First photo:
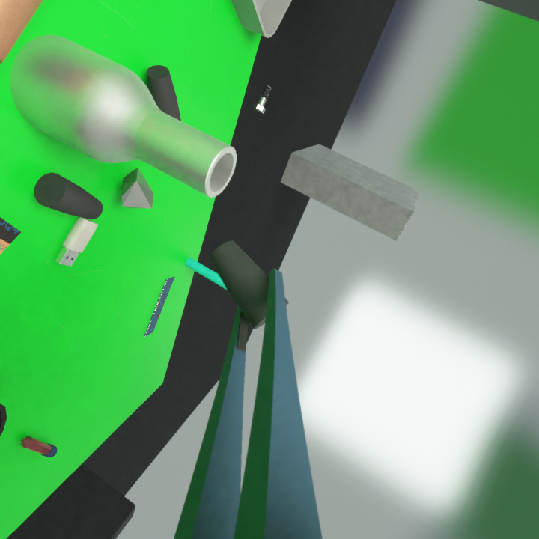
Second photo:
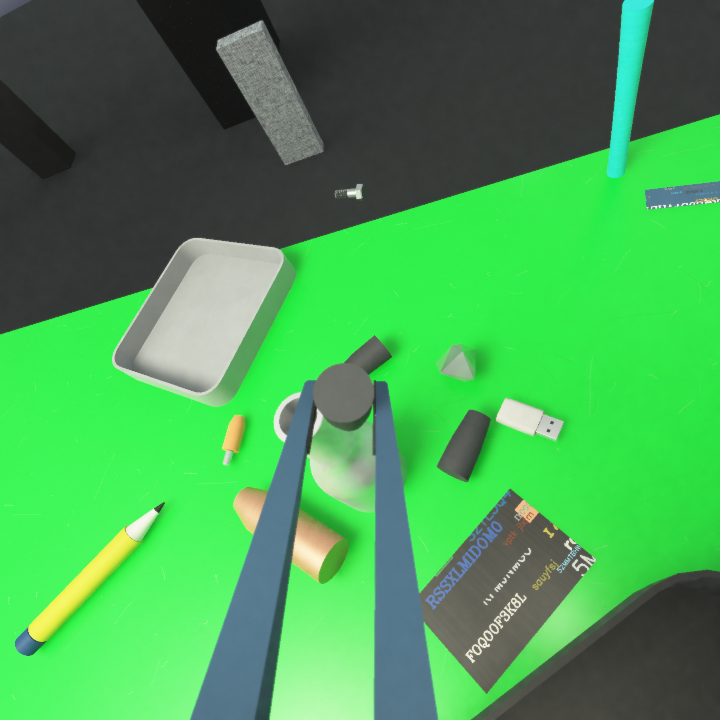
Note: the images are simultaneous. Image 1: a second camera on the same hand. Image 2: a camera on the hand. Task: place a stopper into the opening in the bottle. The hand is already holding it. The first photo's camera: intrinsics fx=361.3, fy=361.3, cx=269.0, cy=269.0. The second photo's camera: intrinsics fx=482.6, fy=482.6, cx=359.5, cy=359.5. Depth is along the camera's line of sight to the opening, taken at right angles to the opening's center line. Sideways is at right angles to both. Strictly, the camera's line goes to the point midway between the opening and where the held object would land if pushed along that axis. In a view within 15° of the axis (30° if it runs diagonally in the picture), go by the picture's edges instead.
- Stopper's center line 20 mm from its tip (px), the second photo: (346, 403)
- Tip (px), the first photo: (221, 250)
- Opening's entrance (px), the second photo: (297, 417)
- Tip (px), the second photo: (349, 413)
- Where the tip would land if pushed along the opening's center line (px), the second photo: (362, 426)
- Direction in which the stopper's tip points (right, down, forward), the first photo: [-0.61, -0.77, 0.21]
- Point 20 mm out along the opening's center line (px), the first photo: (258, 191)
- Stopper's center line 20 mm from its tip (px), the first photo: (246, 283)
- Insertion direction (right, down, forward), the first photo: [-0.86, -0.48, 0.19]
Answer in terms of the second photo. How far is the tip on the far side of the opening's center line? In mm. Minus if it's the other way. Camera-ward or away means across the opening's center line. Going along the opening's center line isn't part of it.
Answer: -29
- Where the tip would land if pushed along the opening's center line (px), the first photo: (194, 235)
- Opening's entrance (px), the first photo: (221, 172)
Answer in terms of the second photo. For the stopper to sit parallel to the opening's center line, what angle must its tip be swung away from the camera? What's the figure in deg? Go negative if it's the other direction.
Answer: -21.5
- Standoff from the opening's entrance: 16 mm
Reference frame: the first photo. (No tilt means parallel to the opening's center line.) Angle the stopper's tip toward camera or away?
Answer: toward
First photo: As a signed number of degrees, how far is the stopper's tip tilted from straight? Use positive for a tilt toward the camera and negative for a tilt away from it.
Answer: -3.9°
